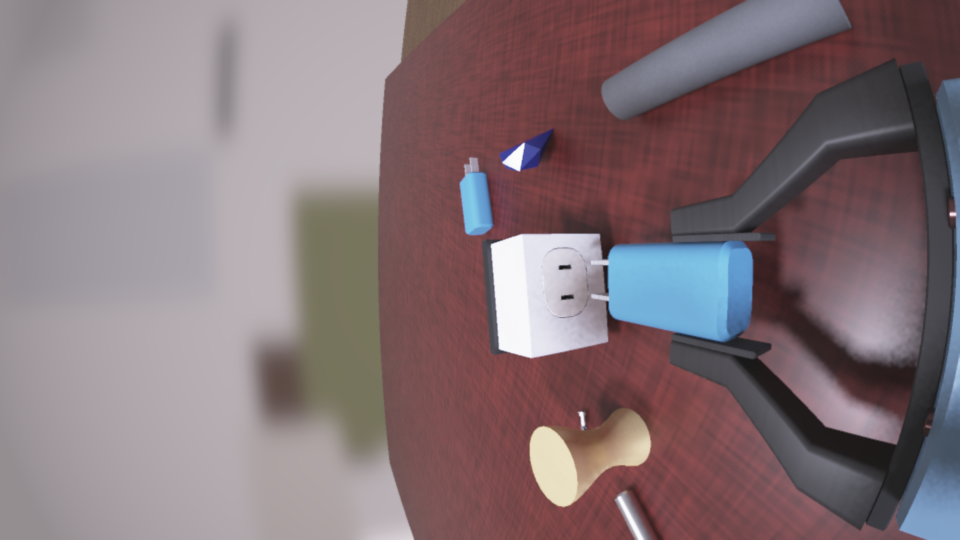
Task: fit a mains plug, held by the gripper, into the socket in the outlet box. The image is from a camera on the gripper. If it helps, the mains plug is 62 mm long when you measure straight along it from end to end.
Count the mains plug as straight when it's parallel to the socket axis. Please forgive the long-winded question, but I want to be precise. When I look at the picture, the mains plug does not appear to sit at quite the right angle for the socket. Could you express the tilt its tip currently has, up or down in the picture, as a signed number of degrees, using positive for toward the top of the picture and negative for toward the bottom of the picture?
+6°
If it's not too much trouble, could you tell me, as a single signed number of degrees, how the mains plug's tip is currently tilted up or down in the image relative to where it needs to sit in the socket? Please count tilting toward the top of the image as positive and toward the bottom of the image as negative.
+6°
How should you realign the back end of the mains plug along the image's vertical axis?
Tilt it up
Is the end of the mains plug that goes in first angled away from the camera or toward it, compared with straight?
away
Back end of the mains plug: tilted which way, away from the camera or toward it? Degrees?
Toward the camera, 2°
